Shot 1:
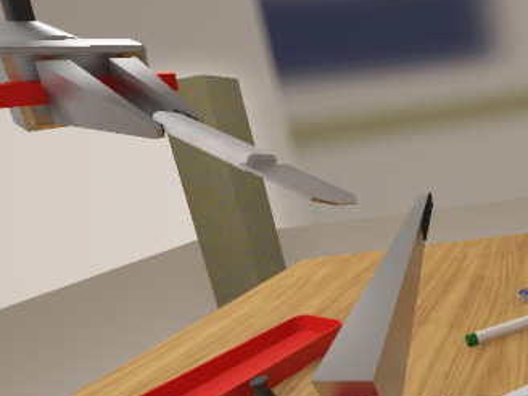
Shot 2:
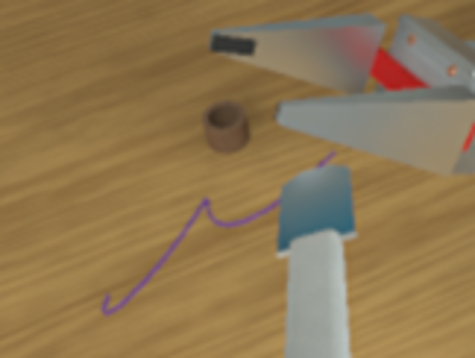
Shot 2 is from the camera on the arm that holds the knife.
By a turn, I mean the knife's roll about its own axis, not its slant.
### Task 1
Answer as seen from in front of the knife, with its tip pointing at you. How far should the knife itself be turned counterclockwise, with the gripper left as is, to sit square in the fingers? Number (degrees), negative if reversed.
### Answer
+18
